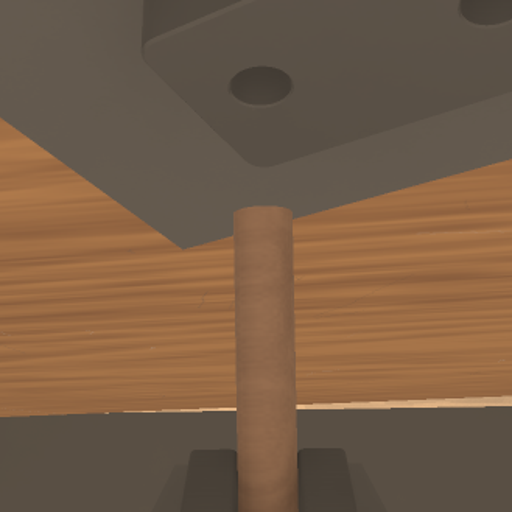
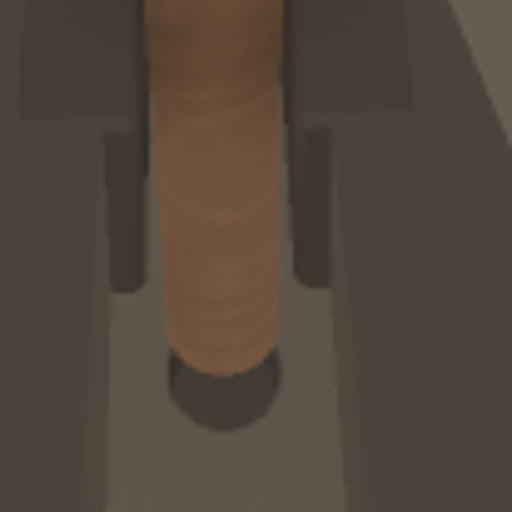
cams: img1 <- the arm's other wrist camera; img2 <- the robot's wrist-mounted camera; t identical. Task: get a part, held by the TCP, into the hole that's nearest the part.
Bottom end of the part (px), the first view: (262, 213)
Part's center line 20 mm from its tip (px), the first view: (266, 382)
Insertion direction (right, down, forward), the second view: [-0.01, 0.31, 0.95]
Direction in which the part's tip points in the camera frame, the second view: [0.00, 0.55, 0.83]
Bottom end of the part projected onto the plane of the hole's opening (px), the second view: (224, 371)
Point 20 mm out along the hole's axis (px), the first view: (263, 231)
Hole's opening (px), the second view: (224, 372)
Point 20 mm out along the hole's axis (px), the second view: (222, 317)
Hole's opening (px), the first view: (260, 87)
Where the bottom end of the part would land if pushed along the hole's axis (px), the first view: (260, 88)
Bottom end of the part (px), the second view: (222, 323)
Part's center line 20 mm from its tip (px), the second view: (218, 164)
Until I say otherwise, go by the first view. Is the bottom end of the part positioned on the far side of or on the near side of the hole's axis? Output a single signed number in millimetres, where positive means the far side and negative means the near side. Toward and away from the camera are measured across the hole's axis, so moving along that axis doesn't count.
0.1
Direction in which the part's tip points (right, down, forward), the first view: [-0.02, -1.00, 0.06]
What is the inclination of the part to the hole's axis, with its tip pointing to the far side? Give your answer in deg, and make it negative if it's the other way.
-15
